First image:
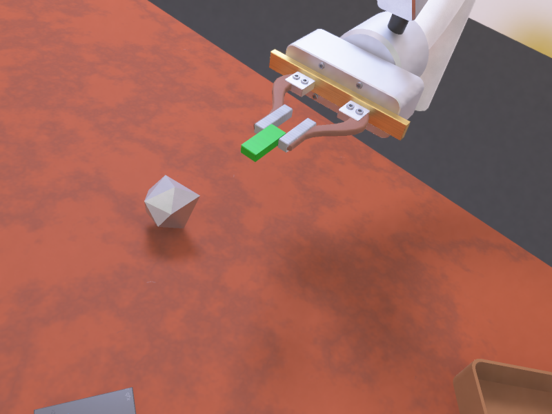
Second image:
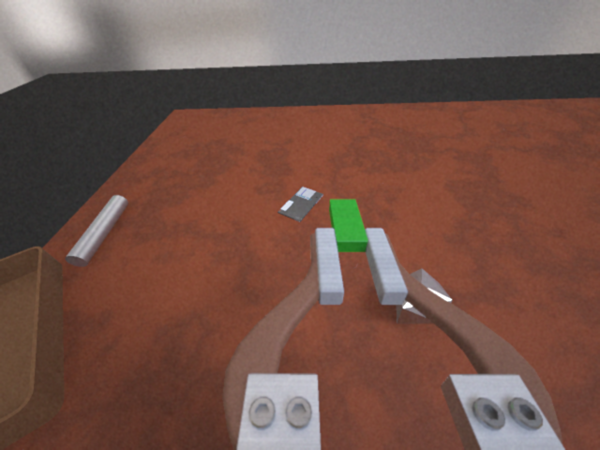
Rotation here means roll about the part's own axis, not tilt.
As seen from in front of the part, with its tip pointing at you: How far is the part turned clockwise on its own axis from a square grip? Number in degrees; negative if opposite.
0
